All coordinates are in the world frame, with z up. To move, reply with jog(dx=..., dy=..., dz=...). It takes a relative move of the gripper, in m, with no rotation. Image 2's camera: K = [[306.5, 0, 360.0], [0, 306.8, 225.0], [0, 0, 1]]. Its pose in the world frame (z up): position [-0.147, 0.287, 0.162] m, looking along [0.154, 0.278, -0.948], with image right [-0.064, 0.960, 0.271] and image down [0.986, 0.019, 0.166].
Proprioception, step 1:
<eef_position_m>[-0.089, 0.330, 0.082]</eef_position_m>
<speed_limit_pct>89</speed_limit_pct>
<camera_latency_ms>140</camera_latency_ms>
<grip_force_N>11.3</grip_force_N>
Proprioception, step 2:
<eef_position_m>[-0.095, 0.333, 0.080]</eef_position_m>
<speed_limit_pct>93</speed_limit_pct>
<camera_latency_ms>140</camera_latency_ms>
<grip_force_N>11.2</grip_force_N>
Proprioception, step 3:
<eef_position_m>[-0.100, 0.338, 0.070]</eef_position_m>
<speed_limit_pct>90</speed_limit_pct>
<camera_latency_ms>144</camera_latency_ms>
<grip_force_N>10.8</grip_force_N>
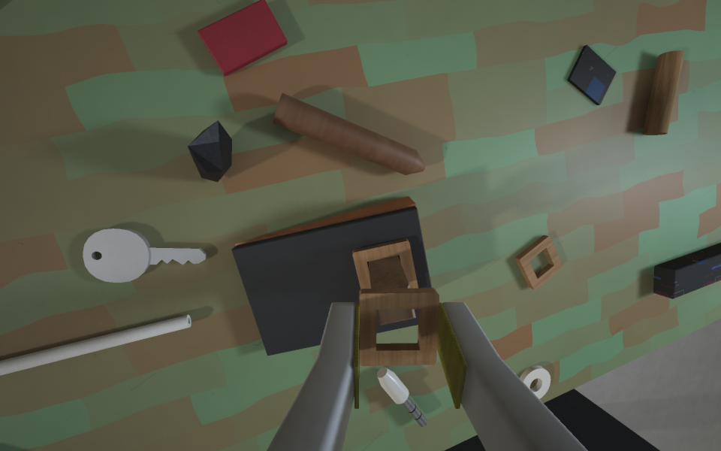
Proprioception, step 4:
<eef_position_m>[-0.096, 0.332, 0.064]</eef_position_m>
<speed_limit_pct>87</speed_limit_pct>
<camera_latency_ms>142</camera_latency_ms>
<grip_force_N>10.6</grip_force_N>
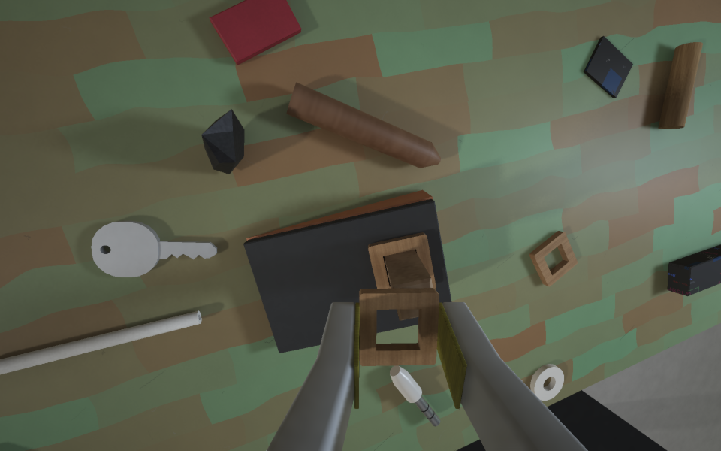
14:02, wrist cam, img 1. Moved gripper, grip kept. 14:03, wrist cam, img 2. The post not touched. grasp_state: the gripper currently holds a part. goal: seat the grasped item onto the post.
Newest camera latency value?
142 ms

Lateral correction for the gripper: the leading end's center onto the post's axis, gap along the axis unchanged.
jog(dx=-0.009, dy=0.006, dz=0.002)

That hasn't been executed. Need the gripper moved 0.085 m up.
jog(dx=0.000, dy=0.000, dz=0.085)
